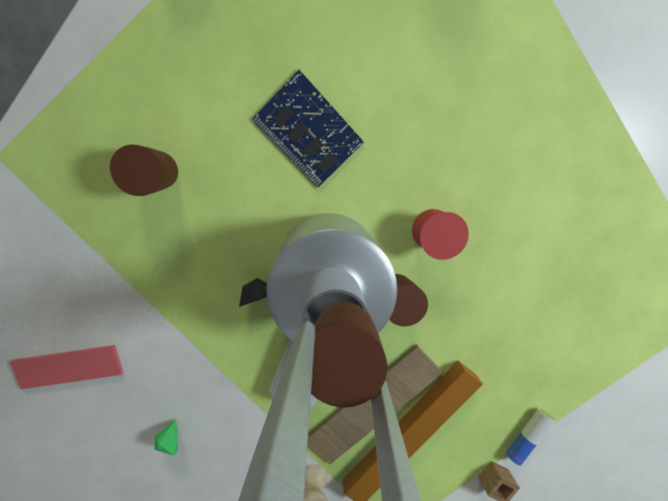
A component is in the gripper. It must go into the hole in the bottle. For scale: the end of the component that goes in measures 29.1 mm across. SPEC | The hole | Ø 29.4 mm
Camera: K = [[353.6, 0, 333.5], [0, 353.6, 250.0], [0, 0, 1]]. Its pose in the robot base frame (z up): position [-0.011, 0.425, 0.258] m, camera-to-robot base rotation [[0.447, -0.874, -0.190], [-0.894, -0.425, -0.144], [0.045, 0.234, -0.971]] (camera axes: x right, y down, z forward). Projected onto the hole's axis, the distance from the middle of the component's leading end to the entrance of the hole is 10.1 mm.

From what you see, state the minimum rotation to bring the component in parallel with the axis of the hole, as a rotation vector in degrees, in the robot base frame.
[7, -1, 0]
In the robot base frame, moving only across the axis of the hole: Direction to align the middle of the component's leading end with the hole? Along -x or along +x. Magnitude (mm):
-x, 2.1 mm
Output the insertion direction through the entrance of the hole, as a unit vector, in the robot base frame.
[0.00, 0.00, -1.00]
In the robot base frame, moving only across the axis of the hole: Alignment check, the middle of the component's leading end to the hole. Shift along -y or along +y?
+y
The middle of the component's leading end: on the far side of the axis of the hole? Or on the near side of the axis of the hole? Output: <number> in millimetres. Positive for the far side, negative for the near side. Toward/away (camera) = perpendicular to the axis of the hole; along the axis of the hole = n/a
-0.1
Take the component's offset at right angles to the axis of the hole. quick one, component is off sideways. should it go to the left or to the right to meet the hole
to the left
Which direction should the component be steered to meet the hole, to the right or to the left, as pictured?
It should be steered to the left.
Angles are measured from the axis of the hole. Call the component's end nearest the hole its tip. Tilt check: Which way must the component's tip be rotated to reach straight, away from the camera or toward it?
The tip must be rotated 5° toward the camera.
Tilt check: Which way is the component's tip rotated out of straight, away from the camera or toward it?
The tip is rotated 5° away from the camera.
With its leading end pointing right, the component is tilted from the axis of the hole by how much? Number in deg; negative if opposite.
5
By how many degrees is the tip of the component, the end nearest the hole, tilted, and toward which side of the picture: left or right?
5° to the right
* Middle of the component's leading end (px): (345,330)
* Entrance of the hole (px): (335,322)
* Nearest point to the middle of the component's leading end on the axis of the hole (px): (336,332)
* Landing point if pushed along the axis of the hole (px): (343,320)
